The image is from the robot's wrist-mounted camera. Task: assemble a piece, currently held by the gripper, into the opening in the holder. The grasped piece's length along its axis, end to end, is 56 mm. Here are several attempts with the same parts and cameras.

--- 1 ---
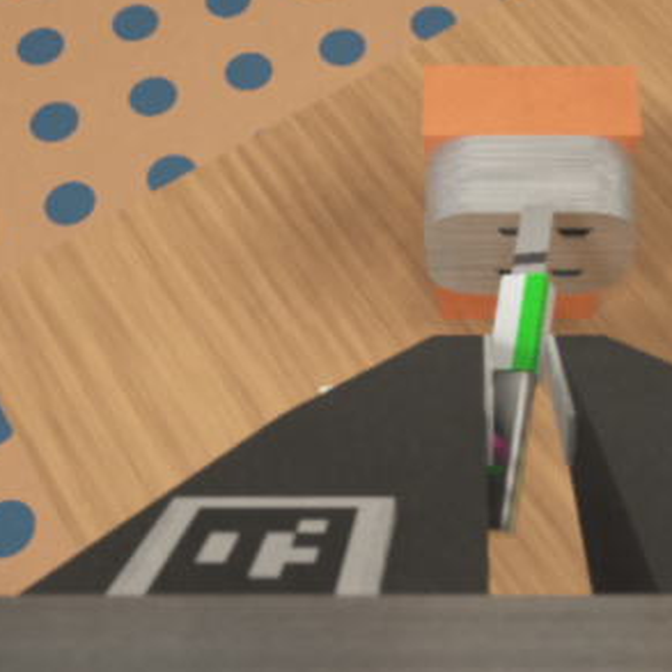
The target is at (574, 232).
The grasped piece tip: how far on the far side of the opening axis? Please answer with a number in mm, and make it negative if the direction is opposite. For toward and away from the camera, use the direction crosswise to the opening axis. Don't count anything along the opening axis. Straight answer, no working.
-18
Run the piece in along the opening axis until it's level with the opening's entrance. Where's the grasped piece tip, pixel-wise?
(539, 180)

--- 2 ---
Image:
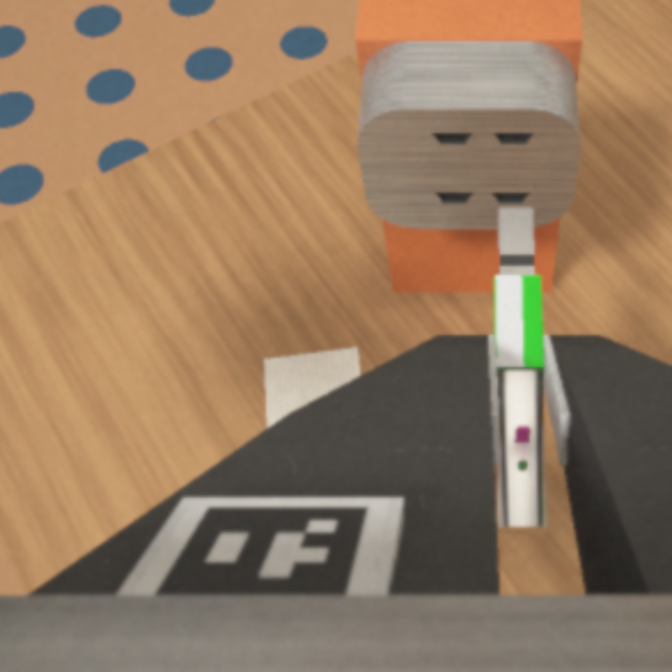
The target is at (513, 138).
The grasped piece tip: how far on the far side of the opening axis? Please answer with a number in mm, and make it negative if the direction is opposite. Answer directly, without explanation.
0
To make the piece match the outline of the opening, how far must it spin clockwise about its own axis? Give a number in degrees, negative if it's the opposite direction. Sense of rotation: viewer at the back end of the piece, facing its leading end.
0.0
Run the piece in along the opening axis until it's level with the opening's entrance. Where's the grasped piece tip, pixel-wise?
(513, 138)

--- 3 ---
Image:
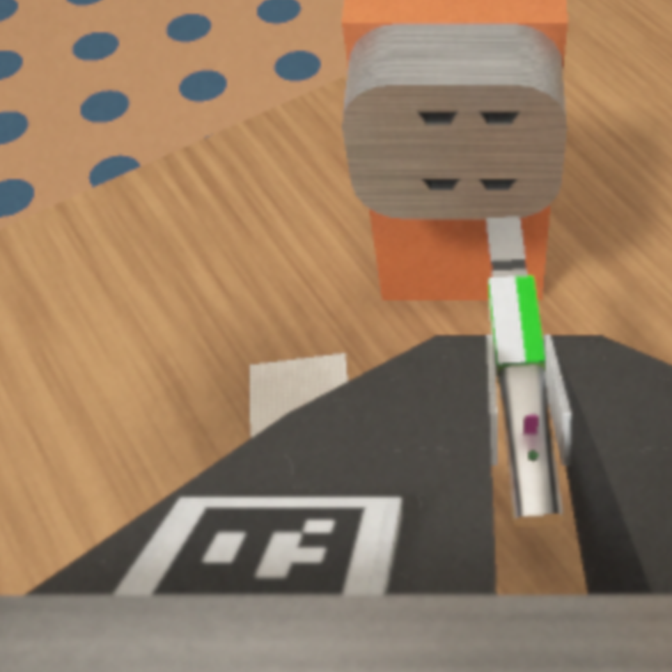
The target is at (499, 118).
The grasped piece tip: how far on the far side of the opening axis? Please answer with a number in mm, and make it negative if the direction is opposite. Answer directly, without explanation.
7
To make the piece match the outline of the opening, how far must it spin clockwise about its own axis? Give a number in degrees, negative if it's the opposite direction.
0.0
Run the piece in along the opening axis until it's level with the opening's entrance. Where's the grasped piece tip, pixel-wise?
(501, 145)

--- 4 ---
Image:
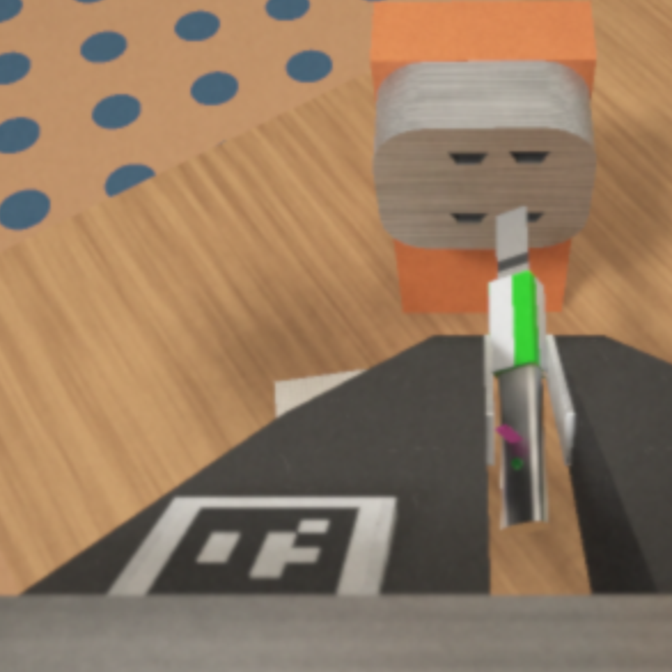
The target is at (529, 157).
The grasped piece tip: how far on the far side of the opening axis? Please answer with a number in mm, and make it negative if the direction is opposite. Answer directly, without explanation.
-1
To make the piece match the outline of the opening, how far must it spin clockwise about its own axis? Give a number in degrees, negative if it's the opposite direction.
28.9
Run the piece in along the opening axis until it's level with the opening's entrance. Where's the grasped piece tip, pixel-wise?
(511, 156)

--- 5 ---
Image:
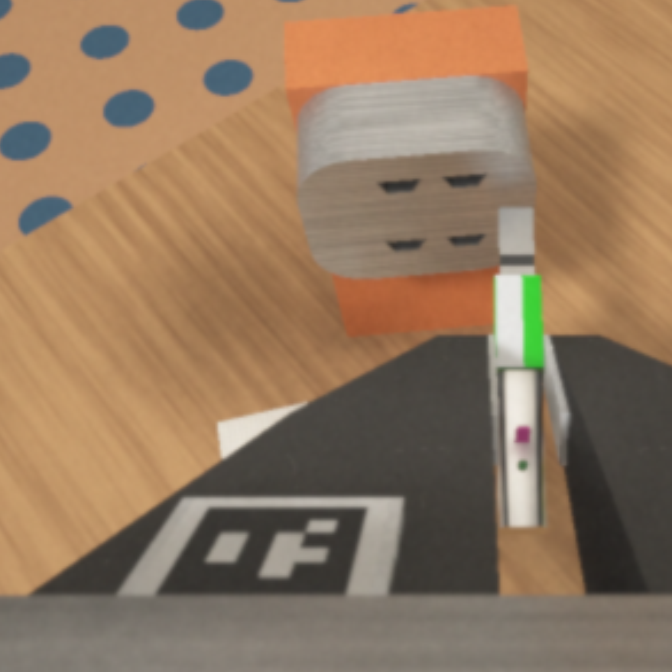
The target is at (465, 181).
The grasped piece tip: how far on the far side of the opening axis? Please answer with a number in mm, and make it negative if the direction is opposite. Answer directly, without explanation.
5
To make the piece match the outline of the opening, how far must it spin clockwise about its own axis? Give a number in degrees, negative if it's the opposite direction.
0.0
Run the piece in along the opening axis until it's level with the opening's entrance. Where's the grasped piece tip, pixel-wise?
(512, 194)

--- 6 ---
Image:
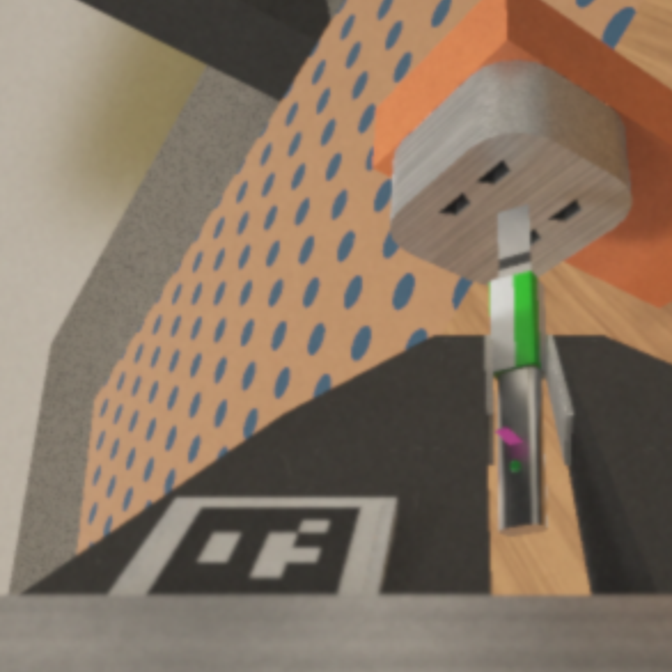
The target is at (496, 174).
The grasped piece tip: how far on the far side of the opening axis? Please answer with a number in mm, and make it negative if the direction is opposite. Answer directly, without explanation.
3
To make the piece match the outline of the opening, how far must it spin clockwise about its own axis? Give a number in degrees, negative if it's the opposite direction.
-25.7
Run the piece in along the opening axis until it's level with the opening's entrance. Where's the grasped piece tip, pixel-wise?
(514, 185)

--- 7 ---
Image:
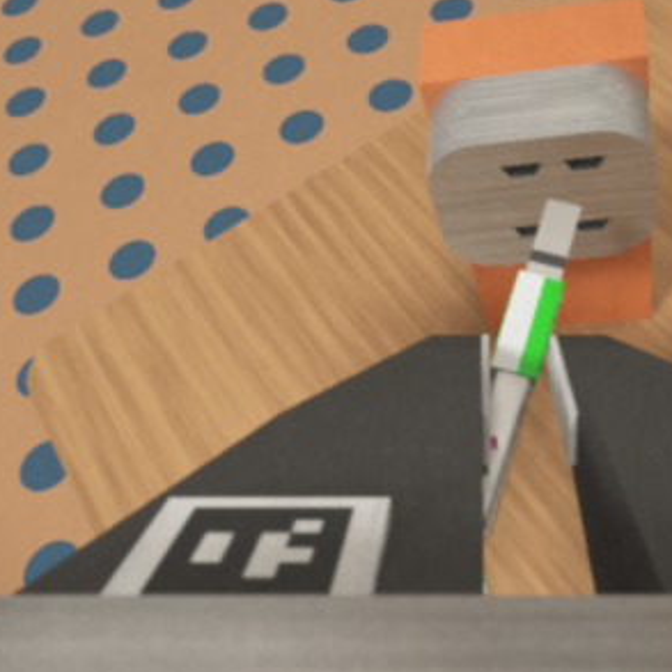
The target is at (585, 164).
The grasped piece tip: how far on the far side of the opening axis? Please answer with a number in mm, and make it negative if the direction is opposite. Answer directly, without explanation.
-2
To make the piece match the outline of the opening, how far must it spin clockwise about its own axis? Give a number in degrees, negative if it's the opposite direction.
-9.4
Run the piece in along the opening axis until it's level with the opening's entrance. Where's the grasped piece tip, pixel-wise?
(561, 157)
